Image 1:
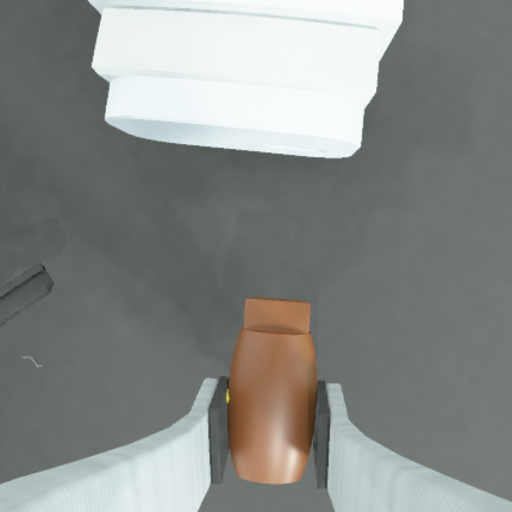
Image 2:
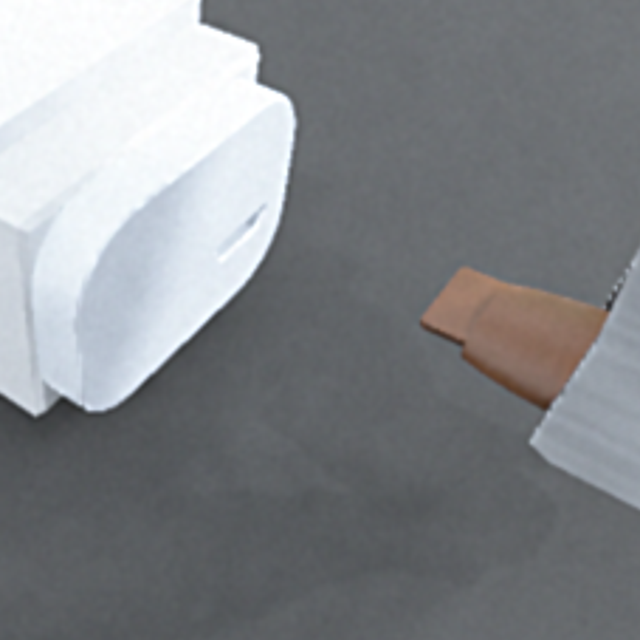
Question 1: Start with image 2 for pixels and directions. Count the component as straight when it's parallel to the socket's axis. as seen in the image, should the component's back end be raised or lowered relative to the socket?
it should be lowered.
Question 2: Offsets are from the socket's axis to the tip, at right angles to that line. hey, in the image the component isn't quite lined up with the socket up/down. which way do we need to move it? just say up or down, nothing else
down
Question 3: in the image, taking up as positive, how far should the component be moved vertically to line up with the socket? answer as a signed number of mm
-3.5 mm
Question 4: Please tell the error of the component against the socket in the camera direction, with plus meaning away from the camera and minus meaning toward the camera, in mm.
-3.8 mm
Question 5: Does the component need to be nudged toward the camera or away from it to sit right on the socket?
Away from it
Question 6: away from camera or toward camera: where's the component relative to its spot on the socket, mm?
toward camera, 3.8 mm
